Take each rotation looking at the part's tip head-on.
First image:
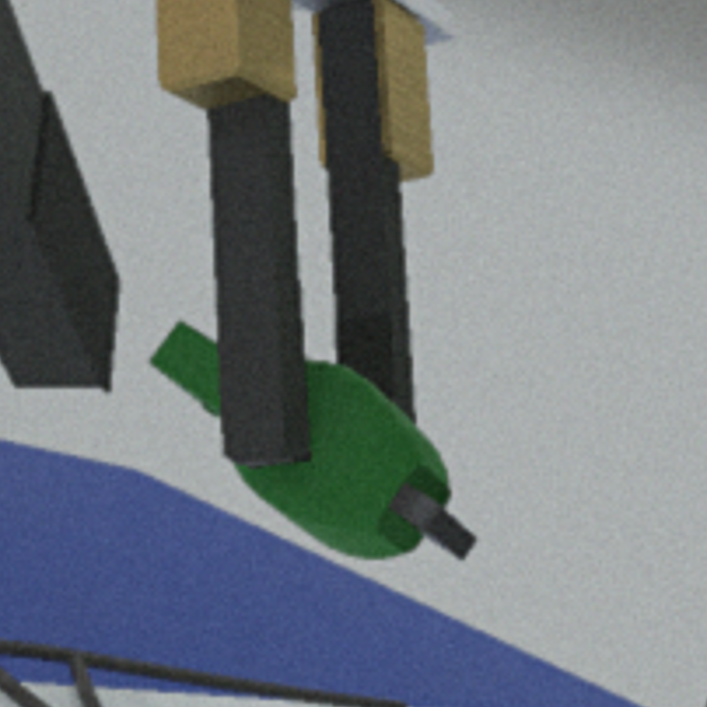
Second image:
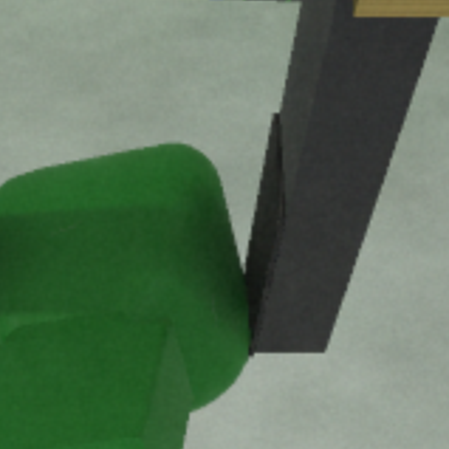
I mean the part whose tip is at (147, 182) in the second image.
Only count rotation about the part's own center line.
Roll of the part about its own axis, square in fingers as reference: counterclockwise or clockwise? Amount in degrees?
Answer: 15° clockwise

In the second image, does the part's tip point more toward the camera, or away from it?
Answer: away

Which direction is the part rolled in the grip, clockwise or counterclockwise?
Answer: clockwise
